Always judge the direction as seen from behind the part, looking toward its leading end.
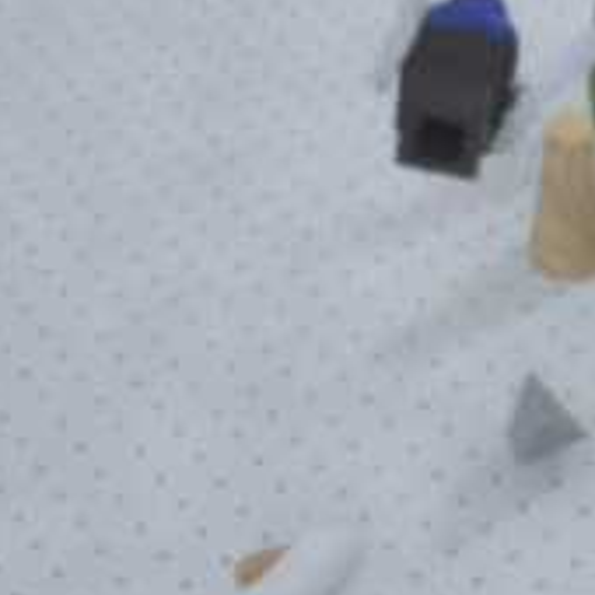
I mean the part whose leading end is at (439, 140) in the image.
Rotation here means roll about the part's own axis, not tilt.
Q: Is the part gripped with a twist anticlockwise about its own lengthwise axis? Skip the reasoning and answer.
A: No
